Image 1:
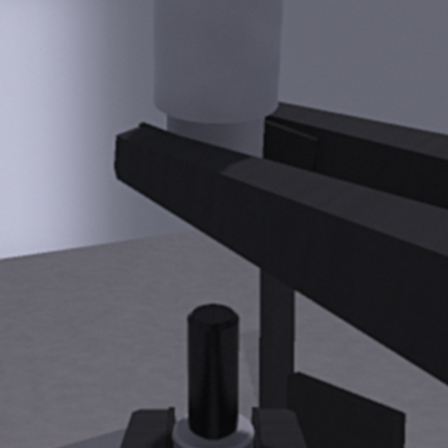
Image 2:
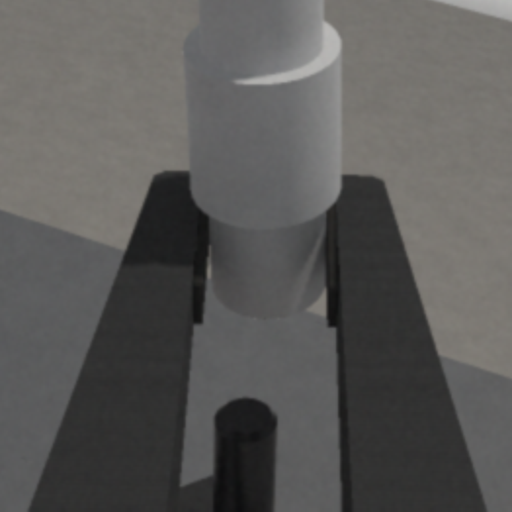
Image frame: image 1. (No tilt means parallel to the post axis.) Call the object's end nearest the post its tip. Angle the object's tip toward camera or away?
toward

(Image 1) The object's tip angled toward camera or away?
away

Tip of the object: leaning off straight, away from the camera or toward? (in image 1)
Away

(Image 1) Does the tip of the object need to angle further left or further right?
Further right

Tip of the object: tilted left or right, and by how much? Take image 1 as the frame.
Left by 2°

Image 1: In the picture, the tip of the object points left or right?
left

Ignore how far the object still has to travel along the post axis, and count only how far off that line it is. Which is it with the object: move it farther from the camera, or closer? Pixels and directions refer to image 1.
Move it closer to the camera, 3.1 mm.
